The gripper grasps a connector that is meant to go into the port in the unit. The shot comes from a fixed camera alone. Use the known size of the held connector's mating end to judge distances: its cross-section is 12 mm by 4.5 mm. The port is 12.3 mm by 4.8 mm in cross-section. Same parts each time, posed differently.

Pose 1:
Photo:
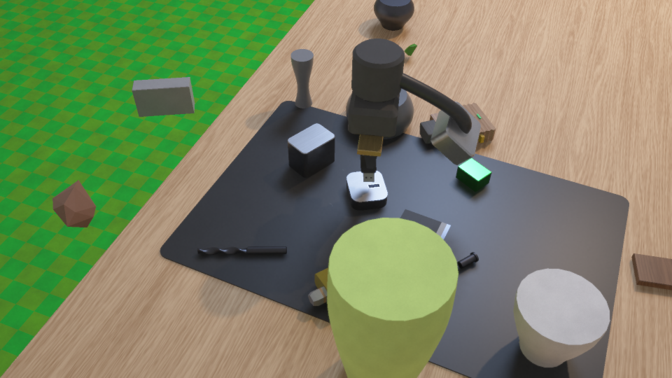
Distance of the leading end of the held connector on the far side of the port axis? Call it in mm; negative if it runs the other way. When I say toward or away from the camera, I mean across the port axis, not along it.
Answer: -2

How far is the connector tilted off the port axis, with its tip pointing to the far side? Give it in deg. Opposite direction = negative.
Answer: -14

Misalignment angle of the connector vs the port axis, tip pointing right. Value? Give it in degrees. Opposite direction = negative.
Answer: 5
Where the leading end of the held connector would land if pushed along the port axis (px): (368, 186)
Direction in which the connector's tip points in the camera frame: [0.06, 0.85, 0.52]

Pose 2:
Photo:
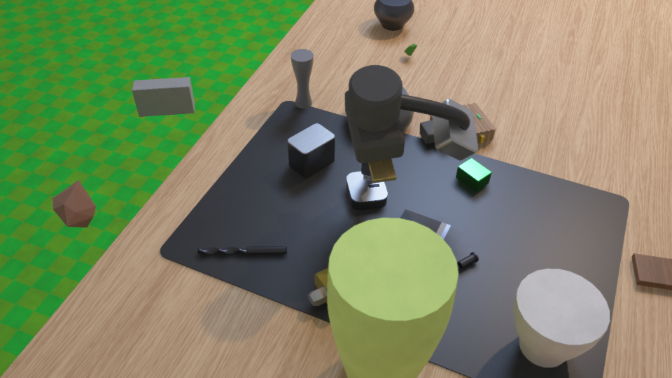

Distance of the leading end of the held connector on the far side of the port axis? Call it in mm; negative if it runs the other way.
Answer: 8

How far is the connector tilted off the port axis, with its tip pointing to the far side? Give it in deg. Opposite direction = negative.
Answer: 14

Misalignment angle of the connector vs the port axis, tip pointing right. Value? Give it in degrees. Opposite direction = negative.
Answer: 1
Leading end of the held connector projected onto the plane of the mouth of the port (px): (368, 180)
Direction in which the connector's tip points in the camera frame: [0.03, 0.52, 0.85]

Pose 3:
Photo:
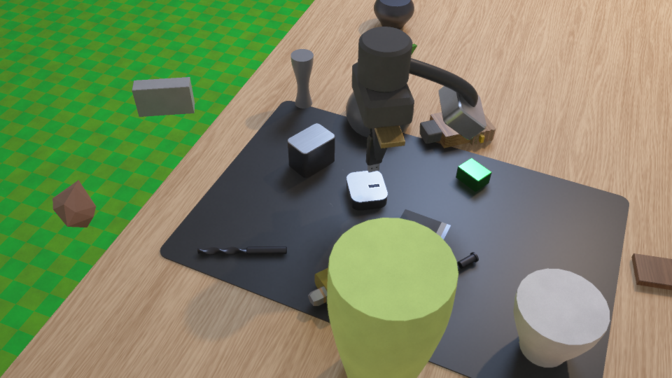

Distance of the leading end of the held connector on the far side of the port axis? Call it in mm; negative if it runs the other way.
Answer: -2

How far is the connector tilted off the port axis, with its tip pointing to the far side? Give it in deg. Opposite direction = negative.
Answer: 0

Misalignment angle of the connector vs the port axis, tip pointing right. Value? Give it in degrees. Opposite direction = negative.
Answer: 0
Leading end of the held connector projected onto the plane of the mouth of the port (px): (372, 186)
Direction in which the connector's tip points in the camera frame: [-0.01, 0.71, 0.71]

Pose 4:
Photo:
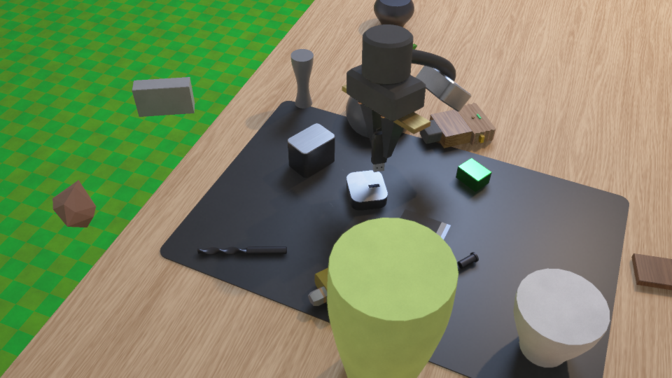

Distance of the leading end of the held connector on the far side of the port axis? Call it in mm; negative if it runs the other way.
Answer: 12

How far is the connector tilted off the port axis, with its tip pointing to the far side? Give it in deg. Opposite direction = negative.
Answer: -7

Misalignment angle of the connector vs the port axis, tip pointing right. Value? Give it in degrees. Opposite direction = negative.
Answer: 1
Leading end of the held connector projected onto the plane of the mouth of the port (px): (377, 178)
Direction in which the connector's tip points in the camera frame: [0.00, 0.78, 0.62]

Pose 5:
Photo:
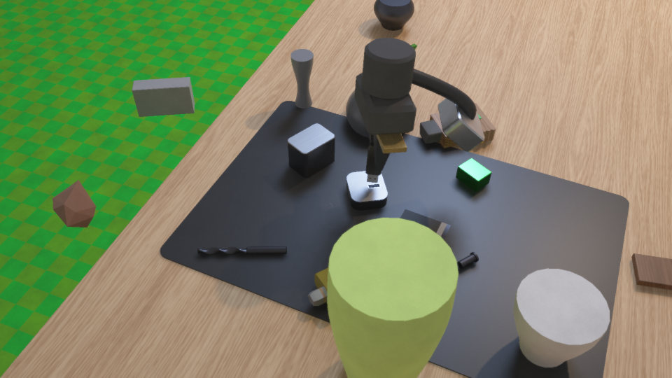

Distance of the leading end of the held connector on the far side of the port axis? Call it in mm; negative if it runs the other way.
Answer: 0

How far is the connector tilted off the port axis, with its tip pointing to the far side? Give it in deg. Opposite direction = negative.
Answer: -5

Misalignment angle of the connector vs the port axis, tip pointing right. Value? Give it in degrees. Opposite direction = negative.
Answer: -2
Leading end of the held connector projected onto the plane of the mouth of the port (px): (371, 186)
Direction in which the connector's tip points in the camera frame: [-0.05, 0.76, 0.64]

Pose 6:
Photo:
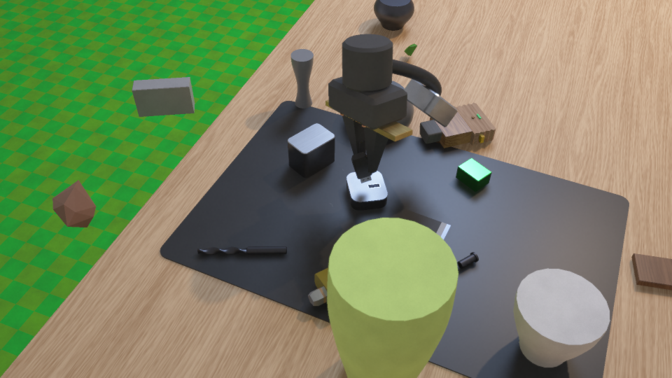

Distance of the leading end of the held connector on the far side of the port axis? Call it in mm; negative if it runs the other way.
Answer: -4

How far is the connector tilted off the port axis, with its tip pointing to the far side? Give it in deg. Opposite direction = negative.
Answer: 16

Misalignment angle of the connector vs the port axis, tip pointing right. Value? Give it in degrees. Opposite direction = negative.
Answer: 11
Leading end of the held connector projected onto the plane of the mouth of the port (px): (365, 187)
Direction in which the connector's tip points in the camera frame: [0.20, 0.49, 0.85]

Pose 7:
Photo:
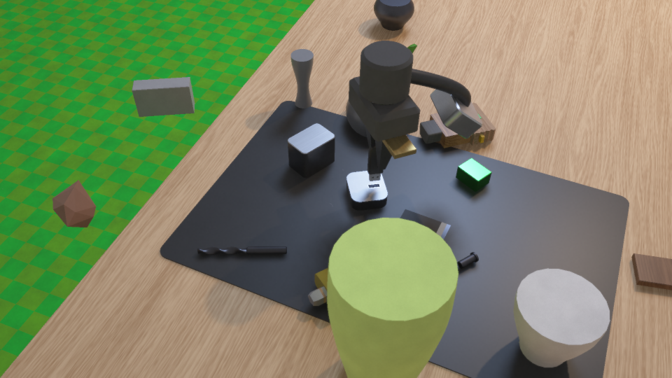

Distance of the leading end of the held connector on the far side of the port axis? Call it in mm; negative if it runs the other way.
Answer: 0

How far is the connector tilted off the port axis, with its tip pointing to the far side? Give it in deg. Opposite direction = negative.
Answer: 0

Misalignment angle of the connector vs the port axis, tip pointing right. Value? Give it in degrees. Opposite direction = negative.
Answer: 0
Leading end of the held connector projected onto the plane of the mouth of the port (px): (374, 185)
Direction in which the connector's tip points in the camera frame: [-0.01, 0.70, 0.71]
